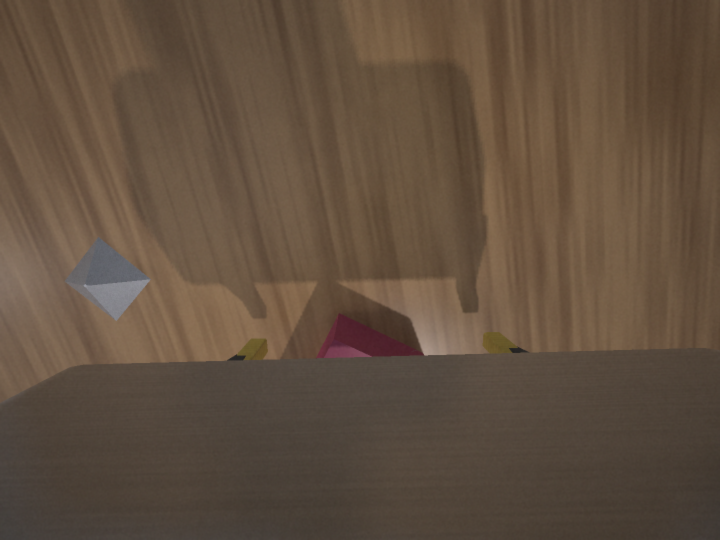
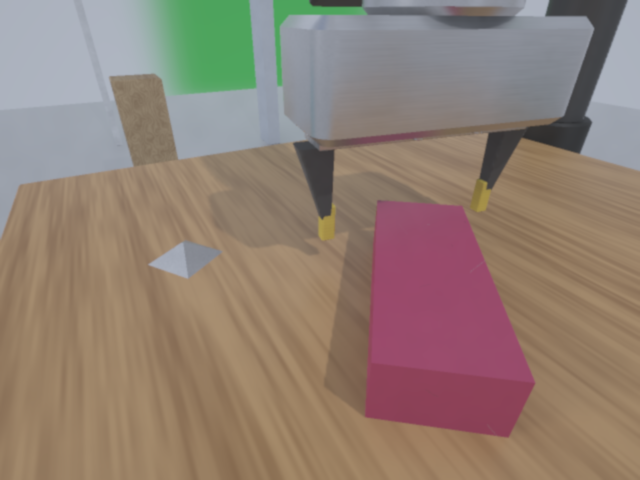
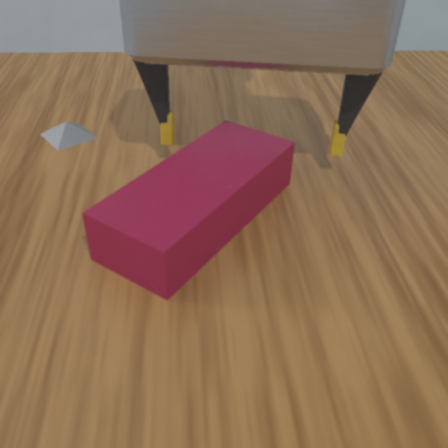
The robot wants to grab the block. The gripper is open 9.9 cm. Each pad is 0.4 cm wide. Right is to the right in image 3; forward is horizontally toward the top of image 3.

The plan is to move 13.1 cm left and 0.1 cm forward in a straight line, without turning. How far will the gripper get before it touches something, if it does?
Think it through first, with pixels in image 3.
Path of the gripper's tip: (250, 147) to (44, 143)
Height above the table: 1.6 cm to 1.6 cm
After 3.9 cm, a finger hits the block at (270, 134).
Answer: About 3.9 cm
